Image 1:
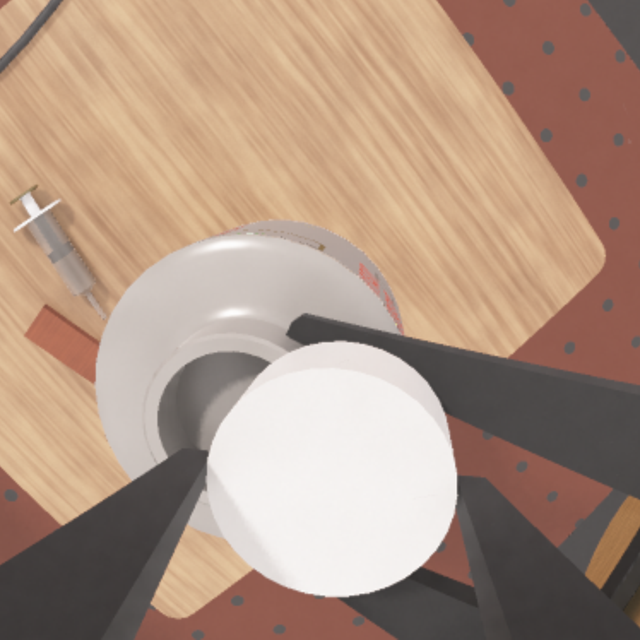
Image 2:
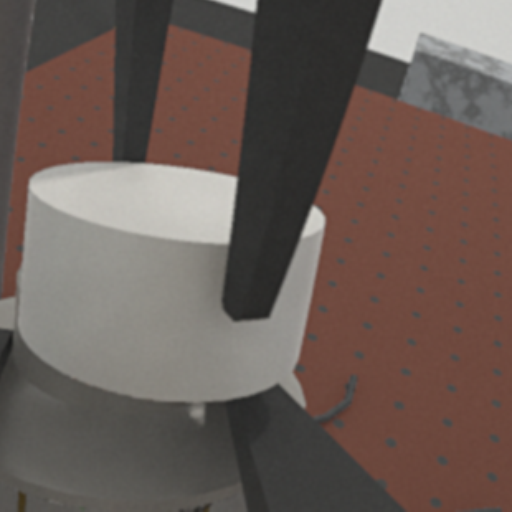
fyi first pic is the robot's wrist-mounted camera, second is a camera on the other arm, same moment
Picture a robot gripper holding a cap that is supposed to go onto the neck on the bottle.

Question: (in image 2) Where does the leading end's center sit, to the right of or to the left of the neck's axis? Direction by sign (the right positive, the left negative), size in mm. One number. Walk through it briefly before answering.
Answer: Leading end at (159, 331), neck at (124, 280)
Gap along the axis ≈ 1.3 mm
Pushed straight on, it lands at (158, 337)
Its miss has a component of 40.7 px to the right
Scale that way ≈ 4.88 px/mm
Offset = 40.7 / 4.88 = 8.3 mm
=> 8.3
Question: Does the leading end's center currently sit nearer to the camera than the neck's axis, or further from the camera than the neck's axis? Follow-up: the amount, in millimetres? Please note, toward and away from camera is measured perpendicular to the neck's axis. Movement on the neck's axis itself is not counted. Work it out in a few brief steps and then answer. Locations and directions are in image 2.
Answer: Image 2: leading end at (159, 331), neck at (124, 280)
Image 1: leading end at (340, 446), neck at (233, 427)
Let g be the gap along the axis, d the offset away from image 2's camera, and s the offset to the right in image 2
s ≈ 8.3 mm
In image 2 it looks -8.9 mm out along the axis: 0.92 g + 0.4 d - 0.01 s = -8.9
In image 1 it looks 24.9 mm across the axis (right is positive): -1.0 d - 0.04 s = 24.9
Solving: g = 1.4 mm, d = -25.2 mm
=> 25.2 mm nearer
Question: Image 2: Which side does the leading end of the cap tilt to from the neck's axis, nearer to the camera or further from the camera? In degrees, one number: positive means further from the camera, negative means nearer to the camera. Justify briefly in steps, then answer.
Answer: If it were straight, the cap would be seen about 63° from end-on
It's seen about 65° from end-on
Its rear end leans 65 - 63 = 2° further from the camera, so its leading end points nearer to the camera
=> -2
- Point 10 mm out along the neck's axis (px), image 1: (225, 441)
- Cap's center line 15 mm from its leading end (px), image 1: (335, 469)
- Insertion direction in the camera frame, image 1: [0.04, -0.07, 1.00]
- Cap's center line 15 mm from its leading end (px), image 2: (169, 257)
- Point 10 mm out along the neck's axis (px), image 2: (129, 238)
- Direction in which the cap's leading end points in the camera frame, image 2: [-0.12, 0.98, 0.13]
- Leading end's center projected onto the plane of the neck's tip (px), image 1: (340, 445)
